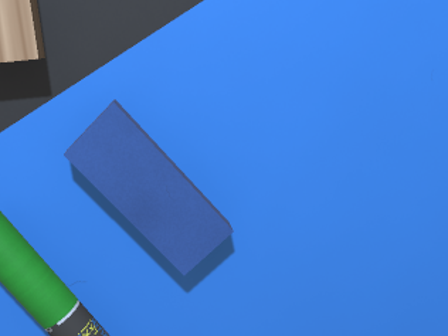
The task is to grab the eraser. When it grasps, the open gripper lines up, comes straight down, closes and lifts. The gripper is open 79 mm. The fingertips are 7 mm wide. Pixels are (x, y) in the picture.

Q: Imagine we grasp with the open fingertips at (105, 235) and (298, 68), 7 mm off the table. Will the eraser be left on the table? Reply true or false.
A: false
